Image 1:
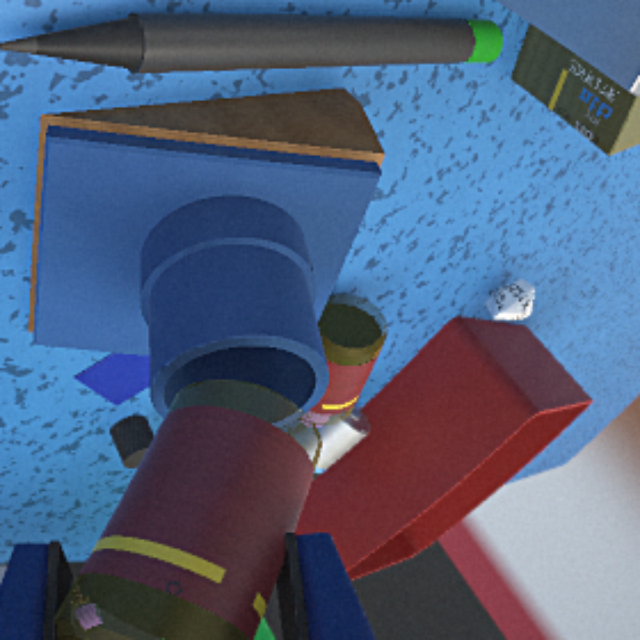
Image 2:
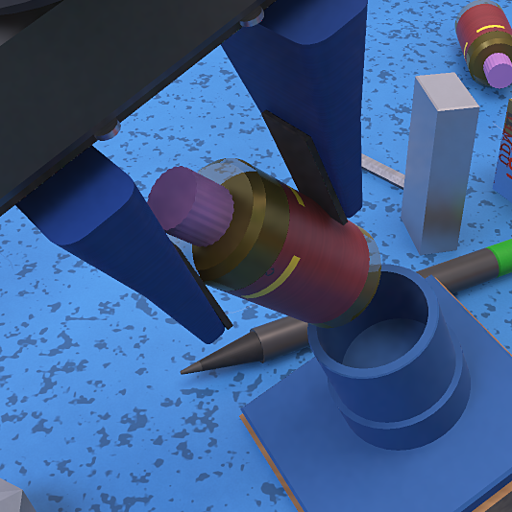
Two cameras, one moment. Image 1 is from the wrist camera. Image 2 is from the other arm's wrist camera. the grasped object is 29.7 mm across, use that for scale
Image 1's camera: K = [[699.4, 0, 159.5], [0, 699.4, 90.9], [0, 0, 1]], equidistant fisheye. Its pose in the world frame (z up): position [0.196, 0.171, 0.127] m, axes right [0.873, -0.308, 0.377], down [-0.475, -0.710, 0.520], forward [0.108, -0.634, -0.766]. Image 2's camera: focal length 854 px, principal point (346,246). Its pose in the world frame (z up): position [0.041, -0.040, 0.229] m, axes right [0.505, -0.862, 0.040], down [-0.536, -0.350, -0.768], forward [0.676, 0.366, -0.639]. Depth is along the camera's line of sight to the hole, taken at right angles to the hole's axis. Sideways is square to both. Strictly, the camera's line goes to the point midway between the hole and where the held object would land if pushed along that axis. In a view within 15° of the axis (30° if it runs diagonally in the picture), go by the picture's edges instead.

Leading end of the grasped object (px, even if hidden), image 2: (338,276)
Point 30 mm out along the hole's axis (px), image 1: (255,518)
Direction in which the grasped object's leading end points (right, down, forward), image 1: [0.39, -0.47, 0.79]
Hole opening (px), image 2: (371,318)
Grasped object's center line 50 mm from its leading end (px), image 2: (217,219)
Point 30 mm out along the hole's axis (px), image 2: (341,253)

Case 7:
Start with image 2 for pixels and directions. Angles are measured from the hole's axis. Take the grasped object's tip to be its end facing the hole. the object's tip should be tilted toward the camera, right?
yes
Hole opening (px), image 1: (240,392)

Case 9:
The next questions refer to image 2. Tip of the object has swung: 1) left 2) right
2

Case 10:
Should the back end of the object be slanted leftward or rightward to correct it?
It should be slanted rightward.

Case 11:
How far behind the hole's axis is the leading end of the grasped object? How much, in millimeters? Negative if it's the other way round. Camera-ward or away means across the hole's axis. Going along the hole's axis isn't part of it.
8
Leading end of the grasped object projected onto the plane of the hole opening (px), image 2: (351,303)
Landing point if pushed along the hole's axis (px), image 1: (242,368)
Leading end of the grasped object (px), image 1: (248,421)
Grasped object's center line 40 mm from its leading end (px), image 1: (167,605)
